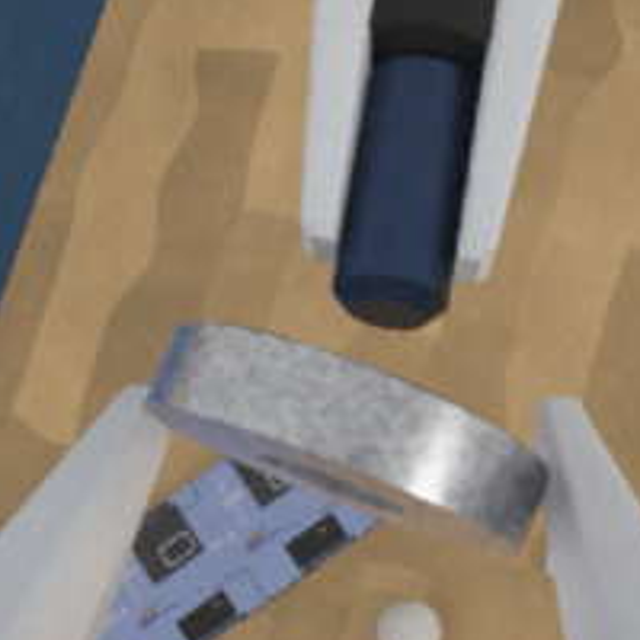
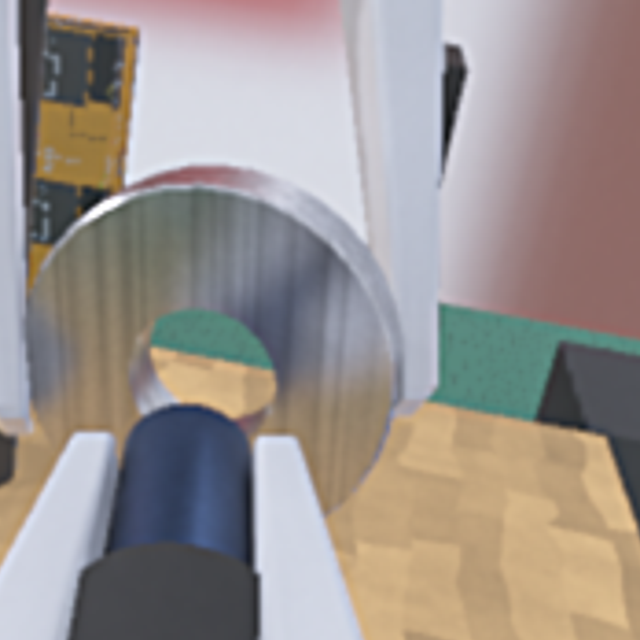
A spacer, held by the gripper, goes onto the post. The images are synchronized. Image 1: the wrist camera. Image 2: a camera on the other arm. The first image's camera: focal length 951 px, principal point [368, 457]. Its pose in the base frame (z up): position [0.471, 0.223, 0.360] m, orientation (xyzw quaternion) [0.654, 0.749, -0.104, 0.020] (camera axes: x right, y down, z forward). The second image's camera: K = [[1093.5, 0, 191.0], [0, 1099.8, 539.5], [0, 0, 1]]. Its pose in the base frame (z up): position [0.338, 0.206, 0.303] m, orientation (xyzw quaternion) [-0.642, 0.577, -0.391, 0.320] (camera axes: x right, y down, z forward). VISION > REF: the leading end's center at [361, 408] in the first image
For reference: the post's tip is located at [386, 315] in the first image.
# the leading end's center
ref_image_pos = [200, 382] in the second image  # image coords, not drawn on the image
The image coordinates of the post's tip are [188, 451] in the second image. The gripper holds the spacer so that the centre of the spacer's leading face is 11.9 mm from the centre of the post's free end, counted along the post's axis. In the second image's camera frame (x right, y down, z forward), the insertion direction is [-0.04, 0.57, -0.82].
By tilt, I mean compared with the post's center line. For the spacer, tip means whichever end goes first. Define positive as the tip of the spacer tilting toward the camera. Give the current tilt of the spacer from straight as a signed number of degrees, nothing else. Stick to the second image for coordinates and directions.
2
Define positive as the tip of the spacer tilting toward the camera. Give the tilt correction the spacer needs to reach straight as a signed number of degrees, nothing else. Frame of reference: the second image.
-2
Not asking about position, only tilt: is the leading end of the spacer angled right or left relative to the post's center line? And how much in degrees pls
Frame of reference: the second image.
12 deg left
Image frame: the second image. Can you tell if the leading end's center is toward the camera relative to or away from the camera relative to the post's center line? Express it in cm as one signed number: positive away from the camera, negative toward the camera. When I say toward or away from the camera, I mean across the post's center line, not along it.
-0.22
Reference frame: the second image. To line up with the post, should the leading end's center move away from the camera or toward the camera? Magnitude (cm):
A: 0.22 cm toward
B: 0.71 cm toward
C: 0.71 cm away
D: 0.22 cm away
D
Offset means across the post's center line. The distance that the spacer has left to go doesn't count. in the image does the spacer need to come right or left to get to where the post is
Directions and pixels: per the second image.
left
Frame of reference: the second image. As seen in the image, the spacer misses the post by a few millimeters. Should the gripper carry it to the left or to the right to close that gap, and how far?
To the left, 0.8 mm
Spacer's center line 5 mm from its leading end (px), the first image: [345, 450]
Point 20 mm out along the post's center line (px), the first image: [359, 484]
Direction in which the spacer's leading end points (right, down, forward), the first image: [0.36, -0.92, 0.13]
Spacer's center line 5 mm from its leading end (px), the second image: [211, 365]
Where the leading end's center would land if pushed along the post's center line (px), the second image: [196, 433]
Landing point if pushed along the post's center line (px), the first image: [378, 307]
